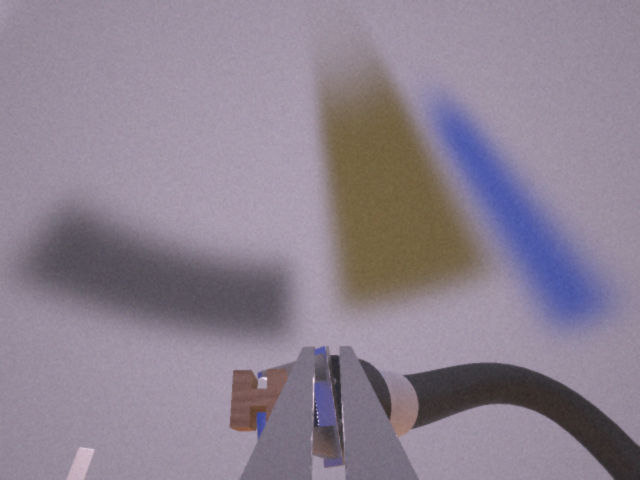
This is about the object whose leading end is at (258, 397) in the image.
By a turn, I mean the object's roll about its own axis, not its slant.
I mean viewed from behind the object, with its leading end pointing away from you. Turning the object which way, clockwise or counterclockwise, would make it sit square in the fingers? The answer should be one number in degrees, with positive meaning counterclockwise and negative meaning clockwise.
-6

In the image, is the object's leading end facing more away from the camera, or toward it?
Toward
